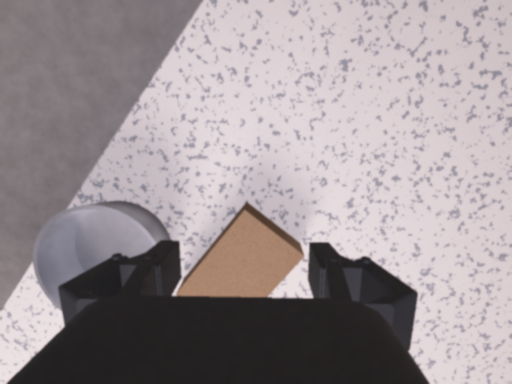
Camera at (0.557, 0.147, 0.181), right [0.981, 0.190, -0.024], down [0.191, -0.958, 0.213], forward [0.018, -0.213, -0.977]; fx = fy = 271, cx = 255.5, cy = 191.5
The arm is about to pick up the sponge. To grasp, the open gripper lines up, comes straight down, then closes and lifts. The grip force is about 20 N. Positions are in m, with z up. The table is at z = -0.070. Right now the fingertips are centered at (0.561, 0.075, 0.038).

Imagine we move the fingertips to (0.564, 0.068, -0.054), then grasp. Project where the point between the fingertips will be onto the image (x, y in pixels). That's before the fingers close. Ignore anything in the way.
(253, 221)

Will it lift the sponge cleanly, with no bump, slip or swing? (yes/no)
no

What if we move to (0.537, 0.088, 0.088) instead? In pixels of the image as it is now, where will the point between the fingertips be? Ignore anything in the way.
(180, 278)

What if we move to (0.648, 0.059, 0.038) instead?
(384, 312)
